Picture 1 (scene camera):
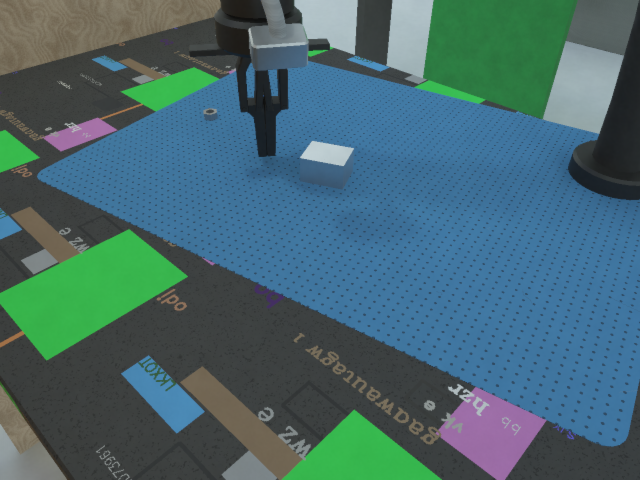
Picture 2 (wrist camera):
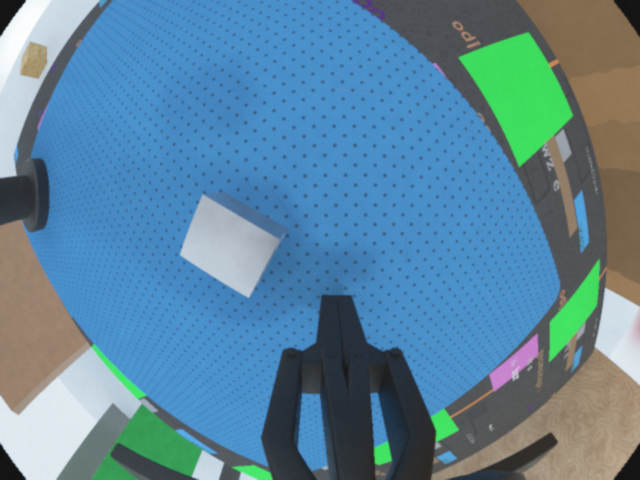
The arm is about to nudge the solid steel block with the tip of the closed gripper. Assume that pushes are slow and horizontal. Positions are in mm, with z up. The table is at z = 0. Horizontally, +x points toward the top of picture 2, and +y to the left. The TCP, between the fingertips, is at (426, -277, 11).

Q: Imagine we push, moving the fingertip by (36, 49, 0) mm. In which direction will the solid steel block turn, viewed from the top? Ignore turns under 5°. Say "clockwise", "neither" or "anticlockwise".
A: neither
